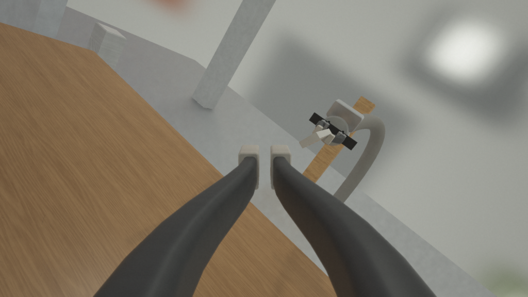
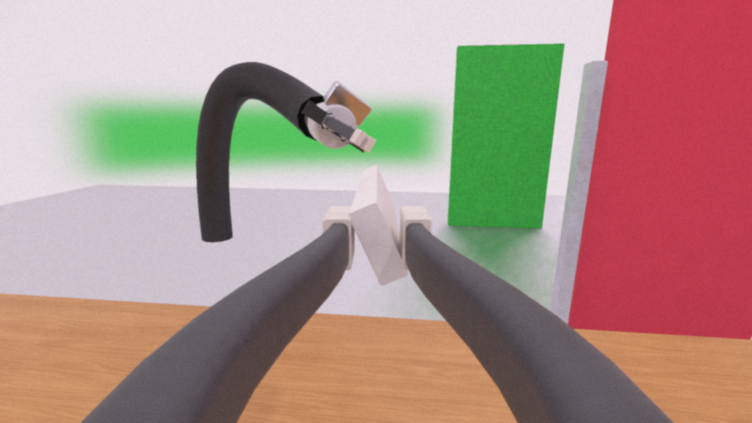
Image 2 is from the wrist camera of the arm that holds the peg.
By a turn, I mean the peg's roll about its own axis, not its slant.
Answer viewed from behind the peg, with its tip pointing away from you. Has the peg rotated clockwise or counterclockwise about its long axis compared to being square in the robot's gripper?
Counterclockwise
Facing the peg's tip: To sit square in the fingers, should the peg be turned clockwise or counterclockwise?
Counterclockwise
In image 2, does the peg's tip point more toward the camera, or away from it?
Away
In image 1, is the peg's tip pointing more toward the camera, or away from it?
Toward
